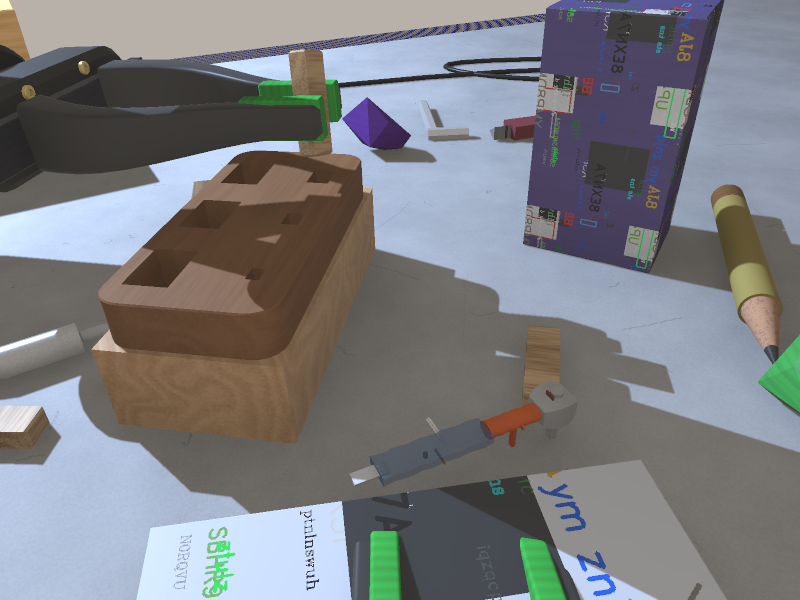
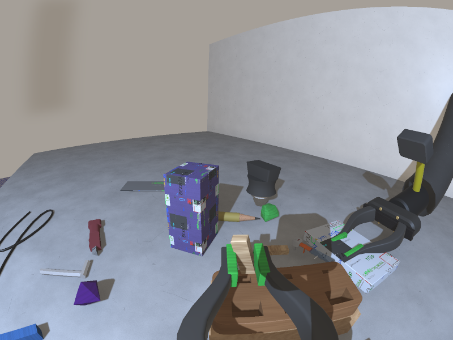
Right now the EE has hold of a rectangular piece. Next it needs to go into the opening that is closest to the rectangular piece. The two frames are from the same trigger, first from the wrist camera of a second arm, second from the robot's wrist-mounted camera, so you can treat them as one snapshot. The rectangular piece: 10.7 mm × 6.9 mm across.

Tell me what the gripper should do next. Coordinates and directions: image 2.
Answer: Swing the rectangular piece's upper end 14° to the right and 9° further from the camera, pivoting on its tip. Turn it 17° anticlockwise, as seen from its upper end. Shift the rectangular piece 0.36 cm to the left and 0.09 cm nearer to the camera. Then guide it straight in.
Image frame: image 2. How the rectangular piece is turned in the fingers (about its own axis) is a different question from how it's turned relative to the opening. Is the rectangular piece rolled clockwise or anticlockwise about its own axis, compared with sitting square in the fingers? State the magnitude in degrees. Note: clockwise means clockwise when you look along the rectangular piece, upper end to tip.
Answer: 16° clockwise
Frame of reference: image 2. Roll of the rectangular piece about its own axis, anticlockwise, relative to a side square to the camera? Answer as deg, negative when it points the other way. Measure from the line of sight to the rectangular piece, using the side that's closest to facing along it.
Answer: -22
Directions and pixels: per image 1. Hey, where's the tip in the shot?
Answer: (316, 155)
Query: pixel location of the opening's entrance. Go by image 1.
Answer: (321, 176)
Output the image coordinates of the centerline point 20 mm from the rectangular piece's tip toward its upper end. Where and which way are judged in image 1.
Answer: (310, 97)
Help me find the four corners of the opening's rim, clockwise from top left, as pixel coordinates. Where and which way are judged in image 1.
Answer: (315, 169), (336, 170), (327, 183), (306, 182)
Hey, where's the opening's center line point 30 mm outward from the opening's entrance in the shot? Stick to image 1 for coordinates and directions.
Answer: (313, 96)
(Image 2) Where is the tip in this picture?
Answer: (249, 270)
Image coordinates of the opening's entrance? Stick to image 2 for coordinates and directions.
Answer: (243, 279)
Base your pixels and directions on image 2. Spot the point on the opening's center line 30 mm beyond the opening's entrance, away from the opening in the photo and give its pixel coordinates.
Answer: (246, 250)
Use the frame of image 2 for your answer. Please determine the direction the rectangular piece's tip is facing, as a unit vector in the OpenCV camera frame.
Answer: [0.24, 0.89, 0.39]
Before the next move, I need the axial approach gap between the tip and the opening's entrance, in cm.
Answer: 0.97
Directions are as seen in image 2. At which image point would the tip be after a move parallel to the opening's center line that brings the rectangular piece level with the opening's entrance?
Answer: (247, 279)
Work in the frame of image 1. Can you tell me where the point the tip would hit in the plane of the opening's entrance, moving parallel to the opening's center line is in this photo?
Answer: (319, 180)
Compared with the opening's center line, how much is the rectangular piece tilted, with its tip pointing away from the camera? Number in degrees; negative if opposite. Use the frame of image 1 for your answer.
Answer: -17
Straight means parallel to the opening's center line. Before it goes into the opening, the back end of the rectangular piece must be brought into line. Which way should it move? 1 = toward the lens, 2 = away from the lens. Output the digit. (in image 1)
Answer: 1
